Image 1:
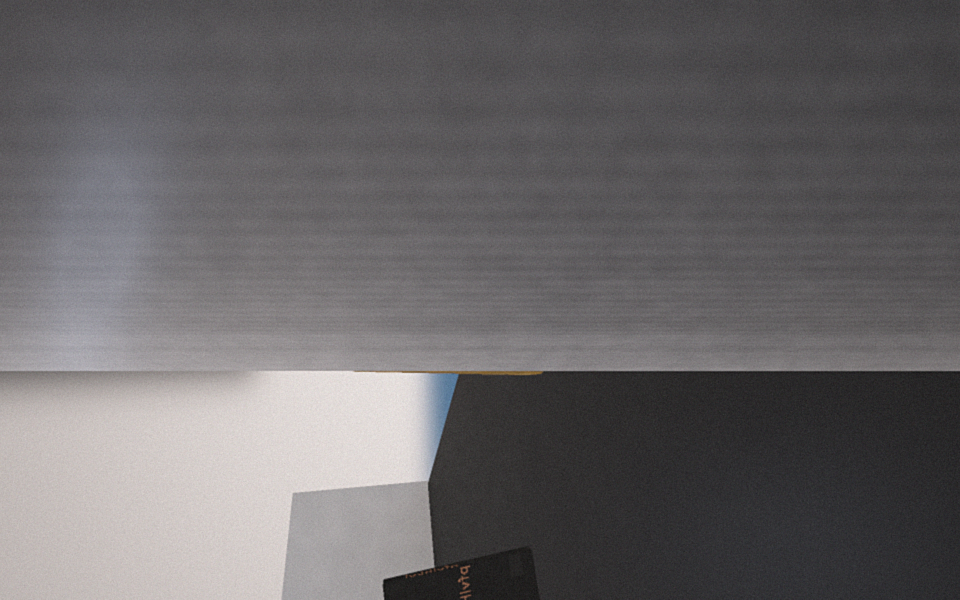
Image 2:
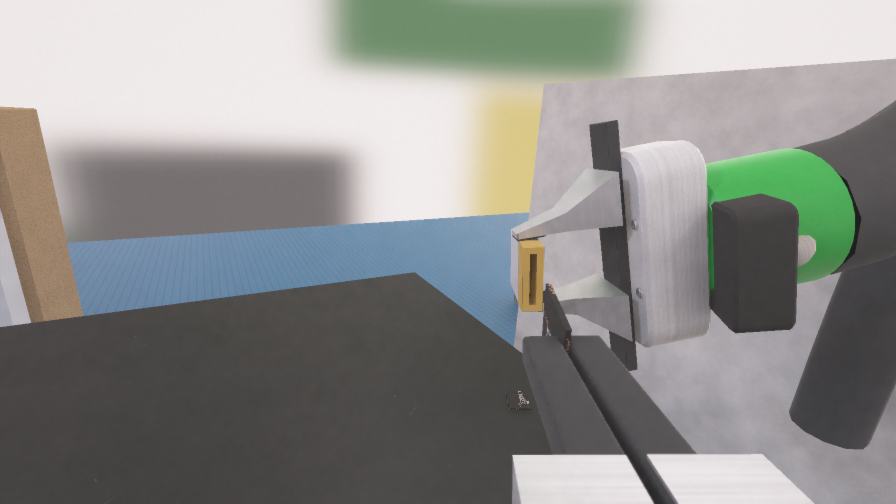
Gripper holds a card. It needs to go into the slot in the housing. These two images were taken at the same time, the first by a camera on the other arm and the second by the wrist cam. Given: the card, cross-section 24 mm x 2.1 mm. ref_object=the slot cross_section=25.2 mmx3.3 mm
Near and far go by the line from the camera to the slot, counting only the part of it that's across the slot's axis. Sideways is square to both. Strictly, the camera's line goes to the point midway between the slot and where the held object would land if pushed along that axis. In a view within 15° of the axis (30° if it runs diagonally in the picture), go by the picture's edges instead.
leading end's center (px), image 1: [458, 563]
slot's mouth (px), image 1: [445, 372]
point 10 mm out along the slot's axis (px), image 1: [443, 433]
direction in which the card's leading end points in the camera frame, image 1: [-0.15, -0.97, 0.17]
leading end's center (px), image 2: [546, 309]
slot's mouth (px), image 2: [533, 279]
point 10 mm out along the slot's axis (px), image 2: [536, 286]
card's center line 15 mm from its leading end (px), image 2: [554, 331]
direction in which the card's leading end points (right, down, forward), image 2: [0.01, -0.41, 0.91]
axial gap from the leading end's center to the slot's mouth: 30.2 mm
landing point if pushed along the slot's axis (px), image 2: [533, 286]
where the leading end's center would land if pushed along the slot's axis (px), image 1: [462, 373]
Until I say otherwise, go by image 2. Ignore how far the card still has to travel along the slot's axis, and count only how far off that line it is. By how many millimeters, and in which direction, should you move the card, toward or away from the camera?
2.8 mm toward the camera
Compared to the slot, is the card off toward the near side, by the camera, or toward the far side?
Toward the far side, 2.8 mm.
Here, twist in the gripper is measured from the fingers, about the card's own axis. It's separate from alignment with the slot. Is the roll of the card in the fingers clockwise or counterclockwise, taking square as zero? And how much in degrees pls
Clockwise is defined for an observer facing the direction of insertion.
0 deg
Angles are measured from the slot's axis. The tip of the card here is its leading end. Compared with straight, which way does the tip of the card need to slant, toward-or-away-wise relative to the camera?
Away from the camera
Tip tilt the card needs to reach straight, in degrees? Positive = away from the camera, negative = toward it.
+9°
